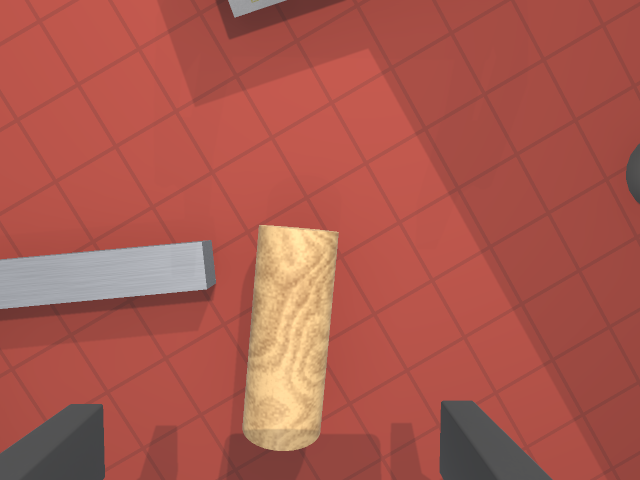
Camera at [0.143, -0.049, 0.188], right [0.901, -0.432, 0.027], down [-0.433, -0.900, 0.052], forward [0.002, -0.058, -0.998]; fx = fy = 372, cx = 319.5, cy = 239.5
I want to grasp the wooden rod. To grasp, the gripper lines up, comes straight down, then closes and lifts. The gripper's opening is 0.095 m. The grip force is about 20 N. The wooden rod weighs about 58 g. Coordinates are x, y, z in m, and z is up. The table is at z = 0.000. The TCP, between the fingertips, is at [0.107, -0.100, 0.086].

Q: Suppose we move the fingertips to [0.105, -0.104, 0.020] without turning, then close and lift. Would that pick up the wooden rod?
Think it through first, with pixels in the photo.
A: Open fingertips: [183, 364] and [390, 363]
Their height above the table: 0.020 m
Way in: clear.
The fingers overlap it by 0.017 m from their tips.
Width at the pads: 0.037 m
Once gripped, the pads press on it about 5° from head-on.
Weight: about 58 g
Center of mass: [290, 329], 0.016 m horizontally from the middle of where it's gripped
The pads can hold that.
Answer: Yes

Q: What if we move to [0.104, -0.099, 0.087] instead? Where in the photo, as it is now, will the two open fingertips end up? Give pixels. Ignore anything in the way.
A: [90, 445] and [432, 441]

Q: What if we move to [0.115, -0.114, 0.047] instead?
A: [193, 403] and [437, 400]
